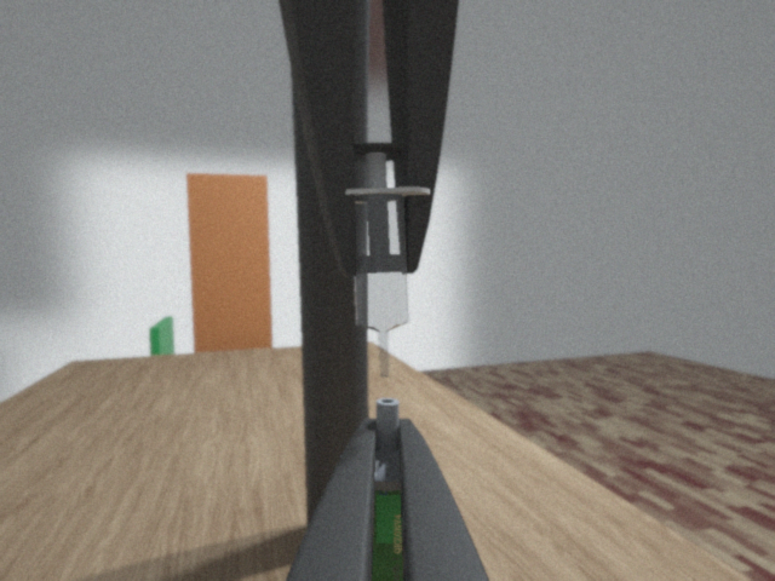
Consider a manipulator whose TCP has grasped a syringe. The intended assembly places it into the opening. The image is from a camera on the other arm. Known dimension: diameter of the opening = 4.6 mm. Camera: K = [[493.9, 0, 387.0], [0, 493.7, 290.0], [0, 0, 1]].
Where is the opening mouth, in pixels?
(387, 401)

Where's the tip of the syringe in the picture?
(384, 376)

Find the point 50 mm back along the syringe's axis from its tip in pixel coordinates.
(378, 235)

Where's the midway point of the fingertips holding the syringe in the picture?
(379, 275)

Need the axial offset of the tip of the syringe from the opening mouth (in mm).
8.2 mm

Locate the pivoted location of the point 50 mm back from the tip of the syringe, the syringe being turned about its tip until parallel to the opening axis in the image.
(384, 235)

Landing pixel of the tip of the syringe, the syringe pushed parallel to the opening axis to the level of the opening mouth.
(384, 398)

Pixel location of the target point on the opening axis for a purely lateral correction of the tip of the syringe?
(387, 378)

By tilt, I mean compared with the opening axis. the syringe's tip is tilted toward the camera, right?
yes

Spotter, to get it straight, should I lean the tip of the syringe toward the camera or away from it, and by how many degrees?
Away from the camera, 3°

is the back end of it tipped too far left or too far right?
left

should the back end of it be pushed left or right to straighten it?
right

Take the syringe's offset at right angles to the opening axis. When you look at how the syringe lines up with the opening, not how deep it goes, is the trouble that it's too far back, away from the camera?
Yes

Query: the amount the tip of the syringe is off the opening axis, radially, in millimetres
2.8 mm
